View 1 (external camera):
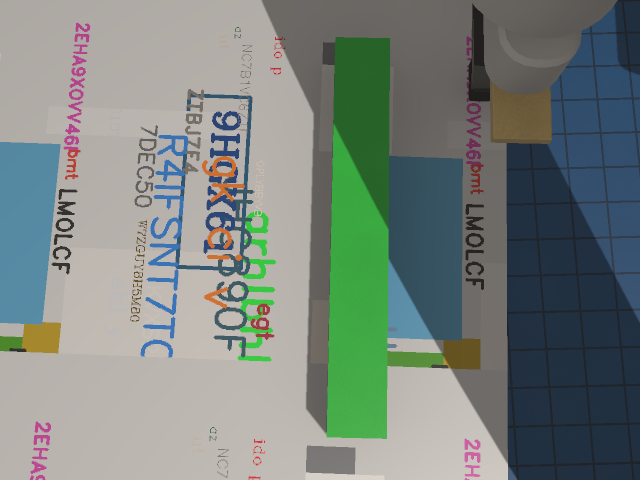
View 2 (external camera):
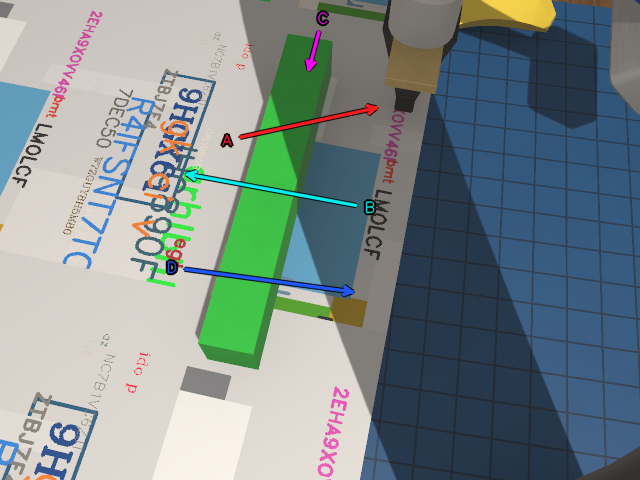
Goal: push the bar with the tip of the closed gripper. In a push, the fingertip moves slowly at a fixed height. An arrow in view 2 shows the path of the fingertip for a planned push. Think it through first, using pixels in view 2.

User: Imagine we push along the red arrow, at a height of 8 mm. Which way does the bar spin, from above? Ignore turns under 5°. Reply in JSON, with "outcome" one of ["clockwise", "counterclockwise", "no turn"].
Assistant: Center of mass: (274, 189)
Path: (240, 137) to (375, 107)
Looking along the push, its line passes 42 mm left of the center of mass.
Pushing on the left turns it clockwise.
Answer: {"outcome": "clockwise"}
